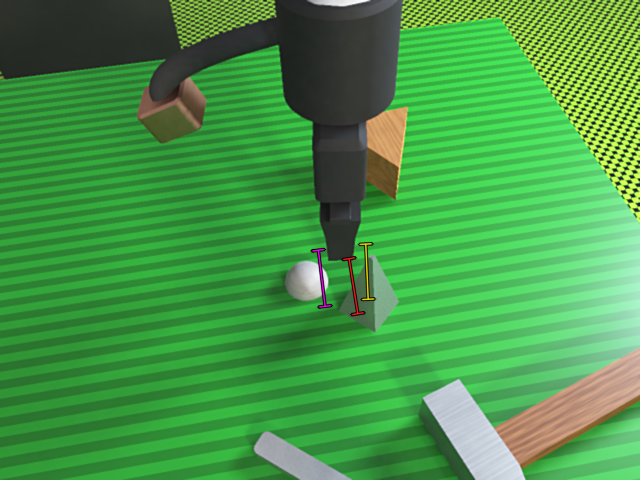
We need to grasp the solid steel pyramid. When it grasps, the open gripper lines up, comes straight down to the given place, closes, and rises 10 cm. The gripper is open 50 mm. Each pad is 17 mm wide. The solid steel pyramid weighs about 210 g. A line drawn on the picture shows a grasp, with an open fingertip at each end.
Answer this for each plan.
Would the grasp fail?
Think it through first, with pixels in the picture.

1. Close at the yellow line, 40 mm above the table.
Open fingertips: [368, 299] and [365, 244]
Way in: clear.
The fingers overlap it by 25 mm from their tips.
Width at the pads: 20 mm
Once gripped, the pads press on it about 20° from head-on.
Weight: about 210 g
Center of mass: [369, 293], 1 mm horizontally from the middle of where it's gripped
The pads can hold that.
Answer: No
